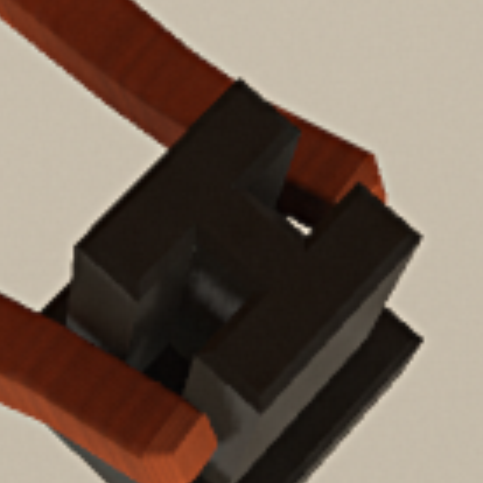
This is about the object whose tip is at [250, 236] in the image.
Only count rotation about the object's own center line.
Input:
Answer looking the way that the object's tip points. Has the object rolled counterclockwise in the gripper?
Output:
yes
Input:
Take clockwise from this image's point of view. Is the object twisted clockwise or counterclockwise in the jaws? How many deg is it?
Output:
6° clockwise
